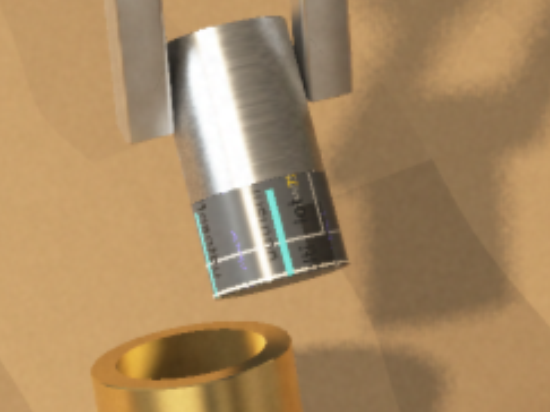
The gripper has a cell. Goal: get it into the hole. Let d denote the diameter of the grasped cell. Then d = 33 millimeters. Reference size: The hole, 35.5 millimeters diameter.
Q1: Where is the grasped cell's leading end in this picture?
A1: [282, 283]
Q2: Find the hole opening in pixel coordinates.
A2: [190, 353]
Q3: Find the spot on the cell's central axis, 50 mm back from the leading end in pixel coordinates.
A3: [230, 78]
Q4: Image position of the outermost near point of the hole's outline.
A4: [193, 376]
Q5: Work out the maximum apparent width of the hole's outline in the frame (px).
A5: 151 px
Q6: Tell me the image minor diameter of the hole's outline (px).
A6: 44 px
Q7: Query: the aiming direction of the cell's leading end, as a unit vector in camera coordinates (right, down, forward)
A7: [0.25, 0.95, -0.20]
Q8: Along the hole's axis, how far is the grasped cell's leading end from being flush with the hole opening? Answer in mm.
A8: 11.4 mm
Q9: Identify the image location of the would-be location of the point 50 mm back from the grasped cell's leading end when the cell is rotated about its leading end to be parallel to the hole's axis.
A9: [249, 77]
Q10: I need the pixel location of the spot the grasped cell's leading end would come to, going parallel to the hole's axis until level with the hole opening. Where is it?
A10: [289, 329]
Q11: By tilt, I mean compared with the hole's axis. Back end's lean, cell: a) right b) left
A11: b
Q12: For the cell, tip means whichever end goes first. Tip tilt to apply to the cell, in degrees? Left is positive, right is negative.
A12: +5°
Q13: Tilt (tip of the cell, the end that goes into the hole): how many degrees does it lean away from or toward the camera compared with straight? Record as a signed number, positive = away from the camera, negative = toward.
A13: -19°
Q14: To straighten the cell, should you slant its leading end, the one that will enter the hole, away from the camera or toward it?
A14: away
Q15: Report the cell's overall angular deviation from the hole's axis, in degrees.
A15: 20 deg
